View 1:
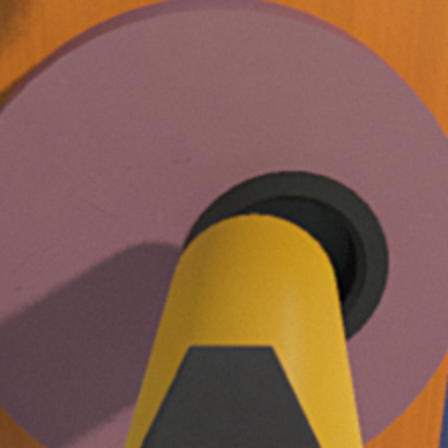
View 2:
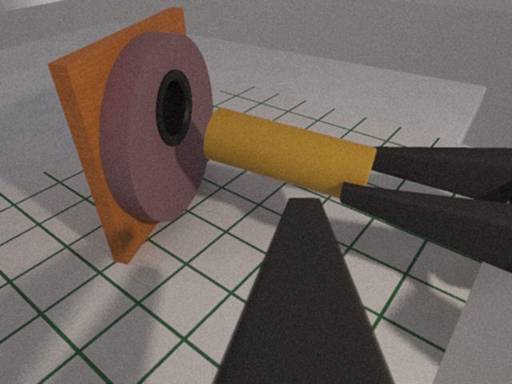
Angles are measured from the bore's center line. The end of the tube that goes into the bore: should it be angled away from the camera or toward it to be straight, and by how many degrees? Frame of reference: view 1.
Toward the camera, 7°
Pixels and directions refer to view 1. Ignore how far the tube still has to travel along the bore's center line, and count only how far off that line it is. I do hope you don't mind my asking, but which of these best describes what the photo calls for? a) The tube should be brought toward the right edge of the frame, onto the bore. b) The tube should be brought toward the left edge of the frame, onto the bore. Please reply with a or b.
a
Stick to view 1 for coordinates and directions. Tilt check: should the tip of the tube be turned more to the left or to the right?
left
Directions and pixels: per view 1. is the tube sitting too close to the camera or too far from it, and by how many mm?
too close to the camera, 11.1 mm
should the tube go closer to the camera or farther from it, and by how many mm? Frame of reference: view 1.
farther from the camera, 11.1 mm
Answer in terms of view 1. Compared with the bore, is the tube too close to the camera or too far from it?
Too close
